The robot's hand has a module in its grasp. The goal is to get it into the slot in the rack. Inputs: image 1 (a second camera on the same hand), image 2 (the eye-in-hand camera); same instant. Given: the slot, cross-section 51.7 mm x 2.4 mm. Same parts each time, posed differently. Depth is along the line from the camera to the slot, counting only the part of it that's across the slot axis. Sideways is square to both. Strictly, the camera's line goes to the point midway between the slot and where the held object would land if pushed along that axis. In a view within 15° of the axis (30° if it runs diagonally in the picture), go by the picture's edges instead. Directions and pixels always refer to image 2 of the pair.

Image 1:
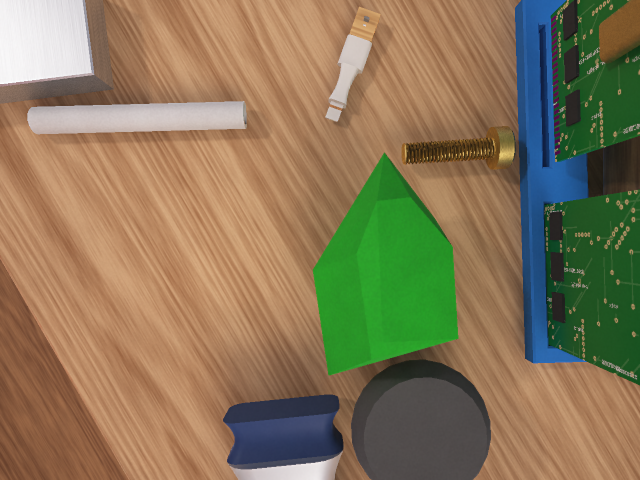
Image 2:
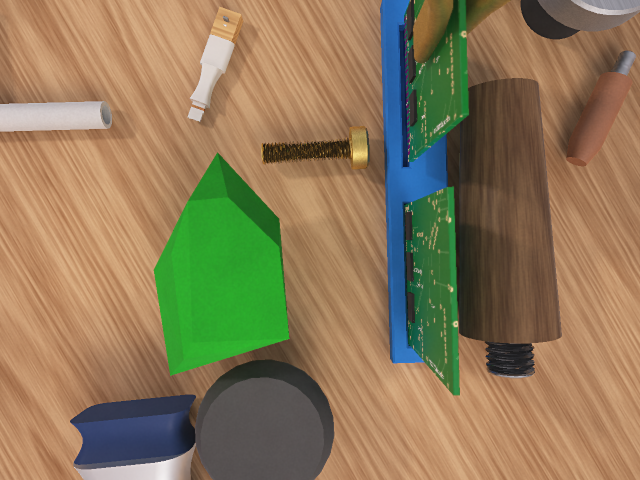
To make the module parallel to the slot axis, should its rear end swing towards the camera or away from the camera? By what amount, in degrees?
0°
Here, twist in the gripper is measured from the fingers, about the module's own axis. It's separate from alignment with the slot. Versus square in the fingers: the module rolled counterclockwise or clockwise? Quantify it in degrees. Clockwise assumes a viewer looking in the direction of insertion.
0°
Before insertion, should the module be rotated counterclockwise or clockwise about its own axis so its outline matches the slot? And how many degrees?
0°
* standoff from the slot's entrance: 7 mm

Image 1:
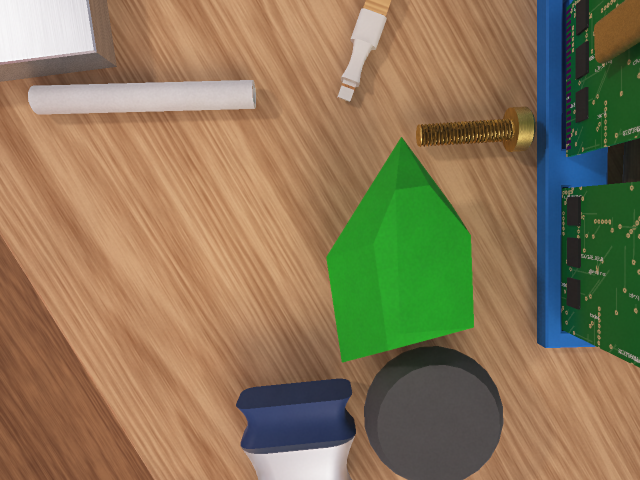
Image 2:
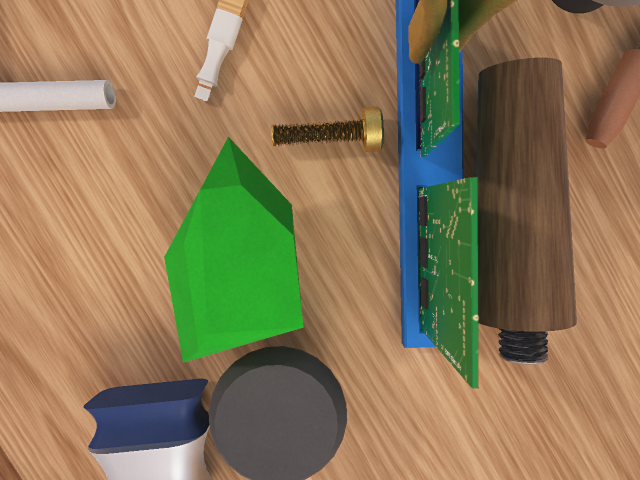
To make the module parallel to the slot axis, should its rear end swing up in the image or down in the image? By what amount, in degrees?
0°
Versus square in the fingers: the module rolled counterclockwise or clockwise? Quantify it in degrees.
0°
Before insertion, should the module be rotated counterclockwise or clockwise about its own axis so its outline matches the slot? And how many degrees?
0°
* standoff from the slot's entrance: 0 mm

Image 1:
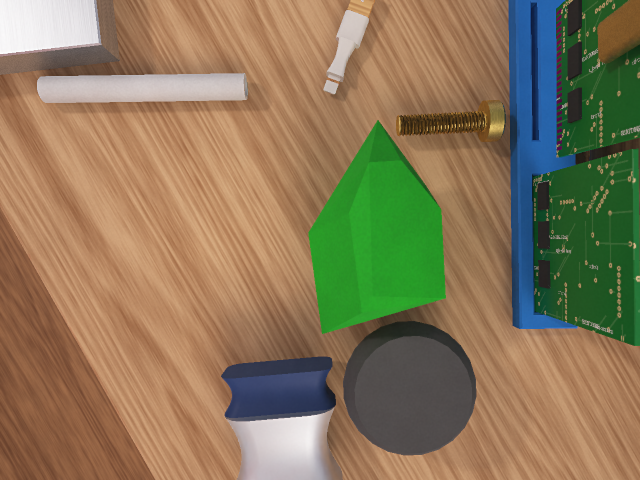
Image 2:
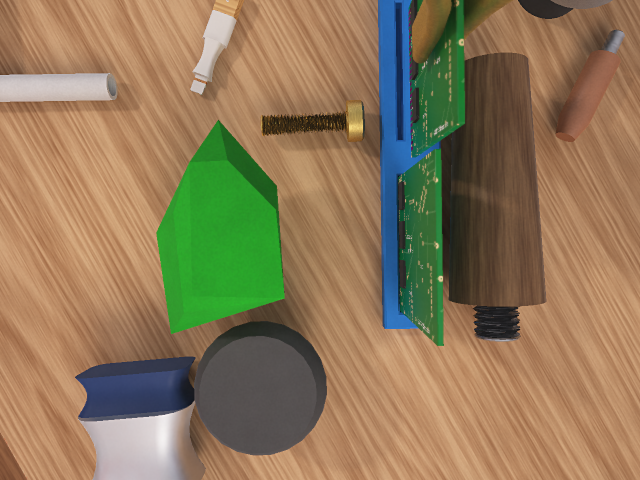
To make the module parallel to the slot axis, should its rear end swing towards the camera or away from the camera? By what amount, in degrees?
3° away
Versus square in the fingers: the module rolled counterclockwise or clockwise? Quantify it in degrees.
0°
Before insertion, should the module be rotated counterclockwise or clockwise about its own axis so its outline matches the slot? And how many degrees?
1° clockwise
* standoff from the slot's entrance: 13 mm

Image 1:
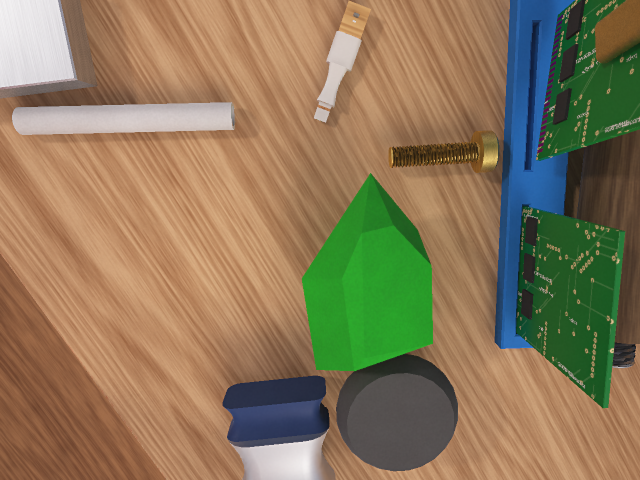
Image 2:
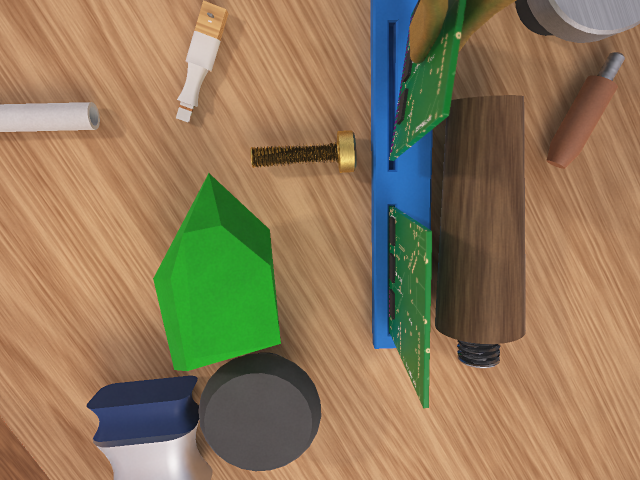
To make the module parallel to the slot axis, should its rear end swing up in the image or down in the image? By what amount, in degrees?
10° down
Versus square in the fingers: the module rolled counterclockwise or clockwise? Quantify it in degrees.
10° clockwise
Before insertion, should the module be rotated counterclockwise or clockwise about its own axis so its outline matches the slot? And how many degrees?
10° counterclockwise
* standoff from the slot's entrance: 7 mm

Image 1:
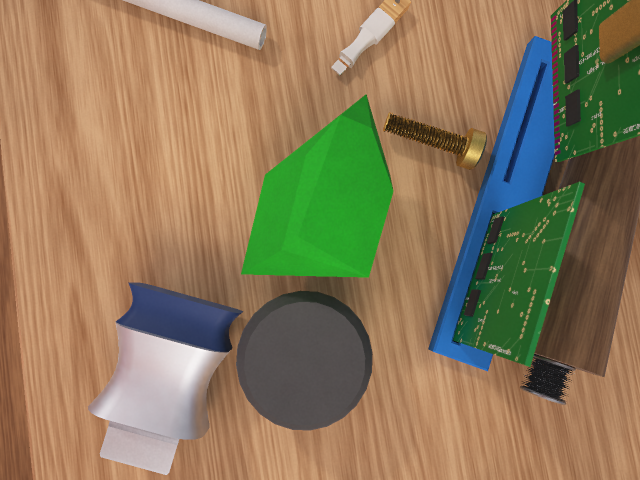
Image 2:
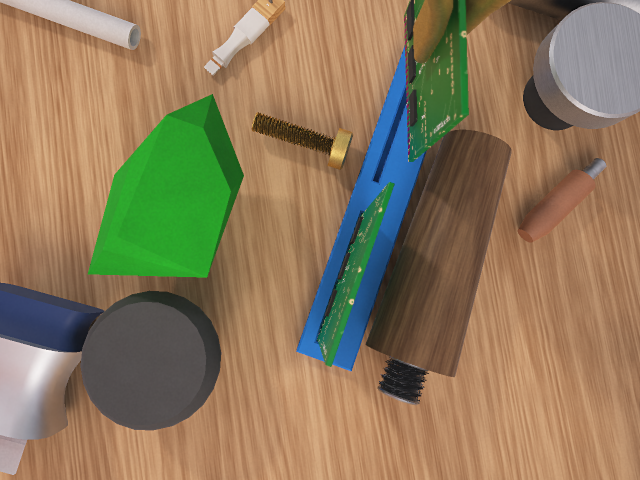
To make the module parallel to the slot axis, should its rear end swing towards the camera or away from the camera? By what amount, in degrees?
6° away
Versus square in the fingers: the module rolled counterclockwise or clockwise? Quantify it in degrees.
0°
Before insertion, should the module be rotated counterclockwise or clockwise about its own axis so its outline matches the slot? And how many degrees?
21° clockwise
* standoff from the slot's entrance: 22 mm
